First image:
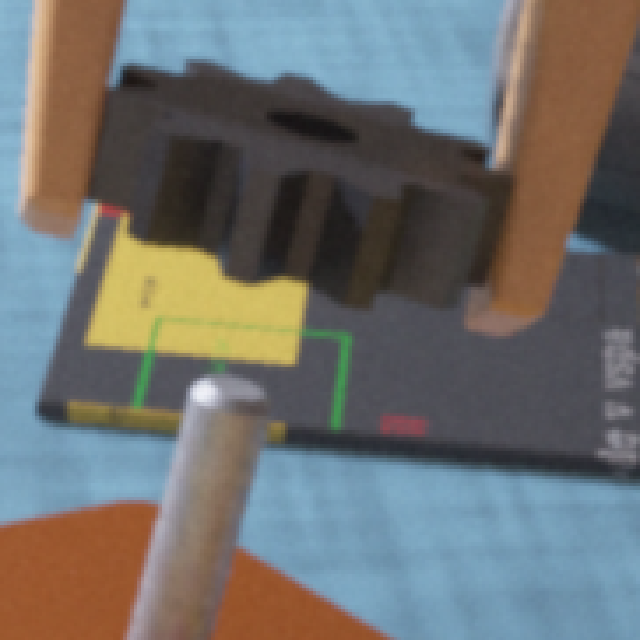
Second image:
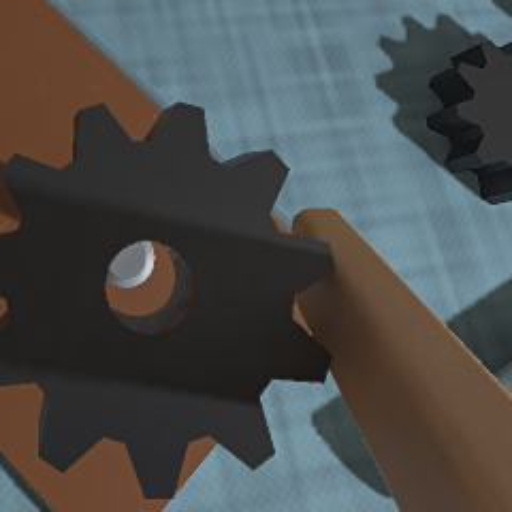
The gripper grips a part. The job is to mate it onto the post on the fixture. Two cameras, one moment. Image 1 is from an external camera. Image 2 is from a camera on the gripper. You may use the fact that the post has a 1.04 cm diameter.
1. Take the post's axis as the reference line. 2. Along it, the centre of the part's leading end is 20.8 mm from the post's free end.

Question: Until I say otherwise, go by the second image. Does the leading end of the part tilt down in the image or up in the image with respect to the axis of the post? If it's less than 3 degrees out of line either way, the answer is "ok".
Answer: ok
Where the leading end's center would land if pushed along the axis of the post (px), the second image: (120, 260)
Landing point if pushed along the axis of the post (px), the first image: (243, 388)
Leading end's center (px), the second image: (136, 274)
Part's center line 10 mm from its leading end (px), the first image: (305, 154)
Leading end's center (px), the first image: (284, 232)
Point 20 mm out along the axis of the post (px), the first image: (275, 237)
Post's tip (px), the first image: (235, 387)
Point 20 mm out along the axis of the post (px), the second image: (142, 270)
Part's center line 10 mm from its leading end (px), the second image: (145, 283)
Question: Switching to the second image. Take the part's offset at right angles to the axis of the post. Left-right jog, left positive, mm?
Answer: -1.0 mm
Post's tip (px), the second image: (126, 257)
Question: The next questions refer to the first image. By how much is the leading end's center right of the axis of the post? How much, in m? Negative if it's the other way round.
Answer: 0.0009
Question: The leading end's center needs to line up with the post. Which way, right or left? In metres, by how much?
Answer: Left, 0.0009 m
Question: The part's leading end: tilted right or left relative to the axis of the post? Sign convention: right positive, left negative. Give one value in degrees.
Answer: 0.0
